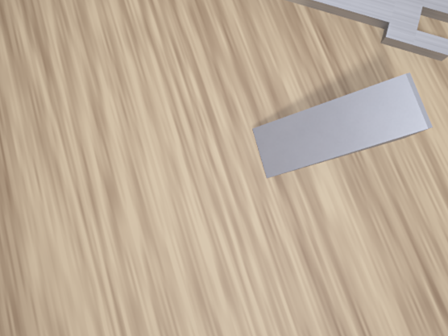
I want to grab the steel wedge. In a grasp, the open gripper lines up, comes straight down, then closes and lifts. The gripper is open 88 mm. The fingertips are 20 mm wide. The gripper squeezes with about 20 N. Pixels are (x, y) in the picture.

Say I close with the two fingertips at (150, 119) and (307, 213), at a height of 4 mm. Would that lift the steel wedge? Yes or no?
No
